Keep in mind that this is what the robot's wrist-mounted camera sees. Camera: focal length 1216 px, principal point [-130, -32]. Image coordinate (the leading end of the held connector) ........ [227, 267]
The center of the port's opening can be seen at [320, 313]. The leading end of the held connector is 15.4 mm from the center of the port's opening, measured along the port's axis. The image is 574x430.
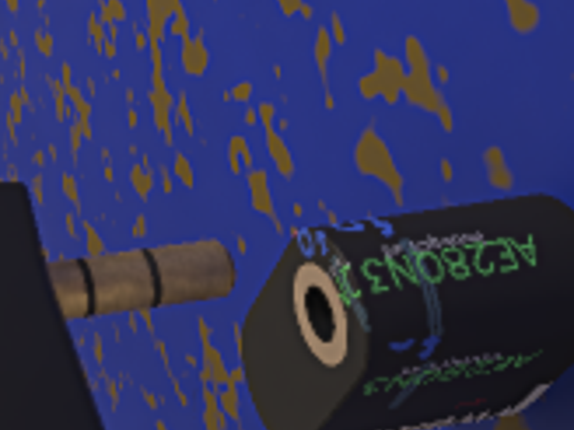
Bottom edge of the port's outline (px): [327, 343]
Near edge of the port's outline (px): [333, 312]
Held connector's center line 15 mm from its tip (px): [99, 285]
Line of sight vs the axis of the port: 63.4°
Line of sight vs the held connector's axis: 67.5°
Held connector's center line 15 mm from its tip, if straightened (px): [100, 286]
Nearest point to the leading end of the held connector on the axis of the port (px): [201, 333]

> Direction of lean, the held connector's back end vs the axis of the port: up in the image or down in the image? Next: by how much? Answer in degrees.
Up, 0.8°

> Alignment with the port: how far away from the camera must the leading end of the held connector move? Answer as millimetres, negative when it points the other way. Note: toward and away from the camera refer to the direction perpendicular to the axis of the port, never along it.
11.7

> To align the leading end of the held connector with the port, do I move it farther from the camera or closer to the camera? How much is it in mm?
Farther, 11.7 mm
